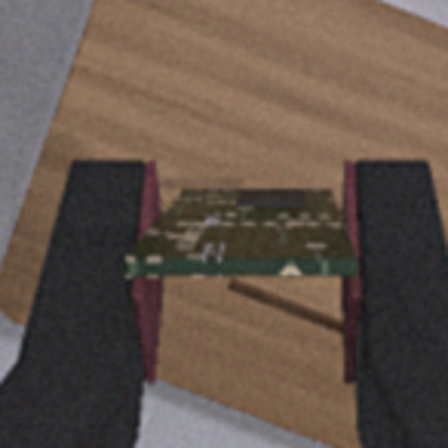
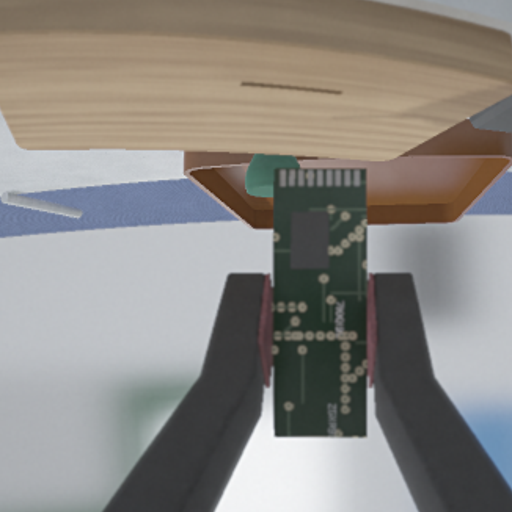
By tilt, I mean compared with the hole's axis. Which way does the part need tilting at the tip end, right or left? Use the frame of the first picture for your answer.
Right
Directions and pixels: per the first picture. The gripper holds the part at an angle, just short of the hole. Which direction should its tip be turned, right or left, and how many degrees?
Right, 1.9 degrees
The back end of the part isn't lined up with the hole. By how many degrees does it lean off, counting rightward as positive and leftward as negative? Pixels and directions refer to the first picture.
+1.9°
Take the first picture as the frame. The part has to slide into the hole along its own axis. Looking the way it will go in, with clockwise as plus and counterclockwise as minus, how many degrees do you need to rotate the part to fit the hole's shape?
+21.4°
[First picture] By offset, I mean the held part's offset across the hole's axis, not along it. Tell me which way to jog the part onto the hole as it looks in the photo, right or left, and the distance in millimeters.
Right, 4 millimeters
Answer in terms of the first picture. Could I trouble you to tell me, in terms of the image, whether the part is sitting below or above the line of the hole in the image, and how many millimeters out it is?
Above, 18 mm
